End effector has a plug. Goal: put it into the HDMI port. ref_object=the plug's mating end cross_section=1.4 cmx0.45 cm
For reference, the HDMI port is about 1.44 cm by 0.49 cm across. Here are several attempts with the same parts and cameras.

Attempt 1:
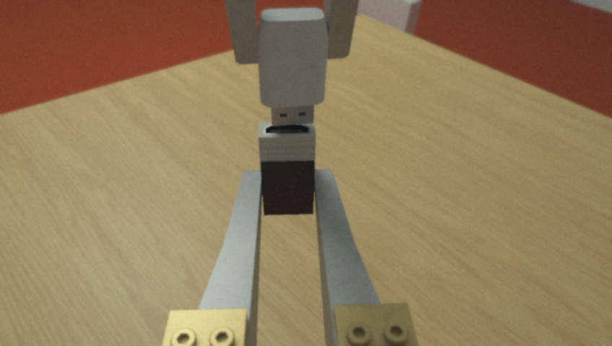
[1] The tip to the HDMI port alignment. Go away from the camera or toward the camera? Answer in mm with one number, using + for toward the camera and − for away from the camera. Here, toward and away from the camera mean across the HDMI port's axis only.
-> 1.9

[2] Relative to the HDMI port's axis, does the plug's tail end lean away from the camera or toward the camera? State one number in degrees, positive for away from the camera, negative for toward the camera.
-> -3

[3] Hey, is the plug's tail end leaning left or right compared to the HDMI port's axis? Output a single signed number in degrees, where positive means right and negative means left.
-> 1

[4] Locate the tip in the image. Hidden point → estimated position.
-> (292, 121)

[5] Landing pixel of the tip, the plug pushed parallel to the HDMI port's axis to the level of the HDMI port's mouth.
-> (292, 125)

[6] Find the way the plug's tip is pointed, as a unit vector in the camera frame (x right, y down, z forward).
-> [-0.03, 0.74, 0.68]

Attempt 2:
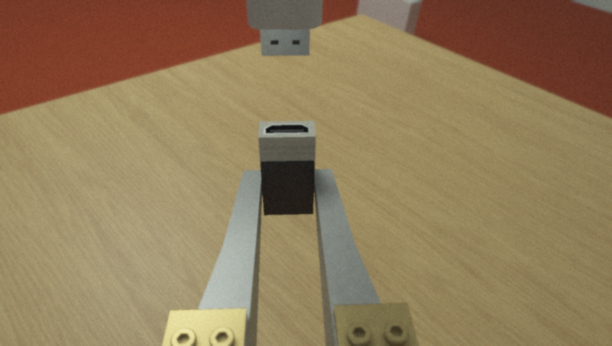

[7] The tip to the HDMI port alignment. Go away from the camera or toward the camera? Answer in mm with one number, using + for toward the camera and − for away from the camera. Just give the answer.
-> 0.0

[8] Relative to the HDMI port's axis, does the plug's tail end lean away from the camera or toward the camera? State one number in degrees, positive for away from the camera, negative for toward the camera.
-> 0

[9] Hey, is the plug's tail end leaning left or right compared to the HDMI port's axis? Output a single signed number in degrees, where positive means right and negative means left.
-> 0

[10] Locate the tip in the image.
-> (285, 53)

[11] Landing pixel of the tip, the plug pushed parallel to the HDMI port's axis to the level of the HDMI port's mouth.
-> (287, 128)

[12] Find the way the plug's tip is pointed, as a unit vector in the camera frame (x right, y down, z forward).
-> [-0.01, 0.77, 0.64]

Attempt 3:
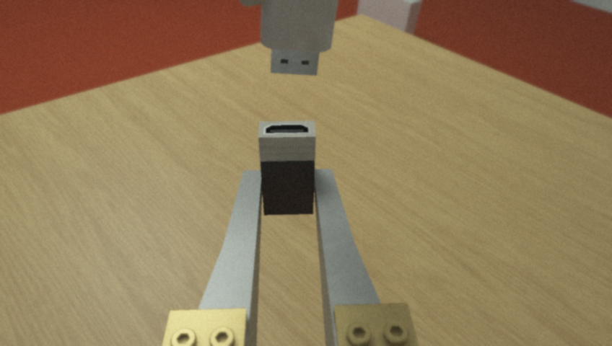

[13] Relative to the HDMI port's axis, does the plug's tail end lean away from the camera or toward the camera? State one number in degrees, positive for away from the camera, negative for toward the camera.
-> -2

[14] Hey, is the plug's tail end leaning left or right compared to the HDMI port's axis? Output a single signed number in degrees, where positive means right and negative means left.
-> 5

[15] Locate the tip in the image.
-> (293, 71)

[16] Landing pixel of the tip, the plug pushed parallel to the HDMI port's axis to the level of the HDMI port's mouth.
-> (293, 128)

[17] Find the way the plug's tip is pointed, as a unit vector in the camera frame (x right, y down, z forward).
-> [-0.10, 0.74, 0.66]

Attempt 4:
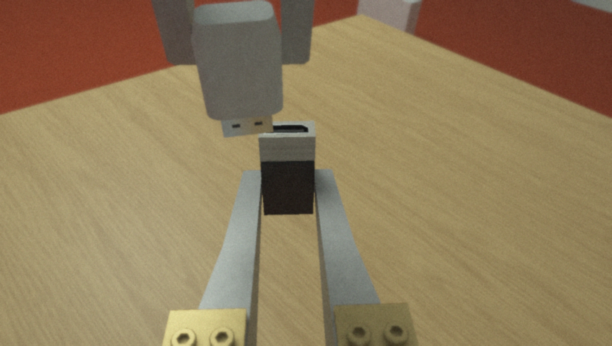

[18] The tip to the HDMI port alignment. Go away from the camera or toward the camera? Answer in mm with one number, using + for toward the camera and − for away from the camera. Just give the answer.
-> -17.1

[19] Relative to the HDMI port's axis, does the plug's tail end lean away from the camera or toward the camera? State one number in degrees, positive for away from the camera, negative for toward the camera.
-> -10

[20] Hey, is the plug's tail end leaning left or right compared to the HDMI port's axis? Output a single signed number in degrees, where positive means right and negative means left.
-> -1

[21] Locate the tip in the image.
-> (247, 130)

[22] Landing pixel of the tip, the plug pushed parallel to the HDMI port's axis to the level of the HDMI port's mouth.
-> (250, 162)

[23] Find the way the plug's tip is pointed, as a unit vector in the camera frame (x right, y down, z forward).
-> [-0.02, 0.64, 0.77]
